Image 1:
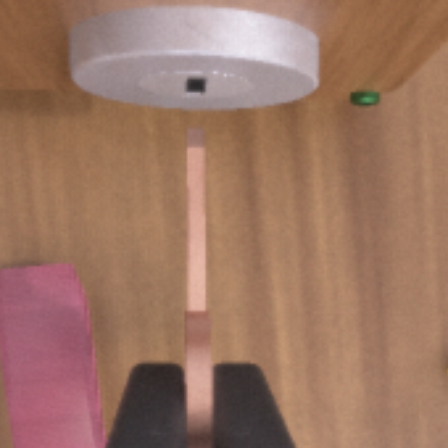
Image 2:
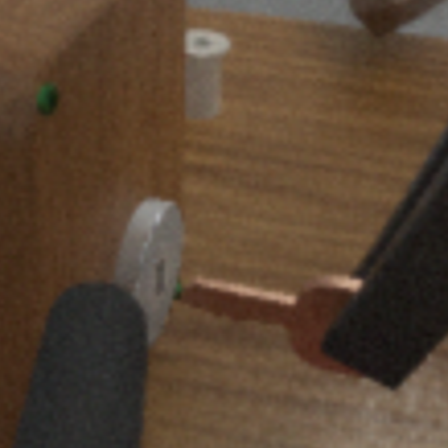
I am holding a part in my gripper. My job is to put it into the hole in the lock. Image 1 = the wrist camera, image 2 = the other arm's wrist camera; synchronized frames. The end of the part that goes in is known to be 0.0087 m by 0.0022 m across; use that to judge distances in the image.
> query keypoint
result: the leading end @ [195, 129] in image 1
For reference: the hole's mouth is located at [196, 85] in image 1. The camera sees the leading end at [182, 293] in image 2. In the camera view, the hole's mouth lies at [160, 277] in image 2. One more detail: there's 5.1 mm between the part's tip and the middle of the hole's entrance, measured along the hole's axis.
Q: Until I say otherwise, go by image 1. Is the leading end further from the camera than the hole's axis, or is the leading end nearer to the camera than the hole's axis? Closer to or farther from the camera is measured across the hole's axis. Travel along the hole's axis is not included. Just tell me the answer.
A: Further
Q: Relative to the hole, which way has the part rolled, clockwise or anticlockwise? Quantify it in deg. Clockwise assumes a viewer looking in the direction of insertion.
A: 0 deg
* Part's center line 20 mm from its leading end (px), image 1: [196, 282]
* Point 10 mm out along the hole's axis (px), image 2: [206, 287]
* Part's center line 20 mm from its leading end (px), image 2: [275, 313]
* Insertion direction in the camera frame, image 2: [-0.95, -0.18, 0.24]
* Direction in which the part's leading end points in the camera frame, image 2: [-0.95, -0.18, 0.24]
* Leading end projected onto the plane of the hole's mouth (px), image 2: [159, 288]
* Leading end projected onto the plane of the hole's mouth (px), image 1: [194, 89]
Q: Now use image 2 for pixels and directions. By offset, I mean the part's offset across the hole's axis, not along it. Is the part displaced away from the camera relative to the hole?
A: Yes
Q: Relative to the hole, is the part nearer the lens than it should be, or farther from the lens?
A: Farther
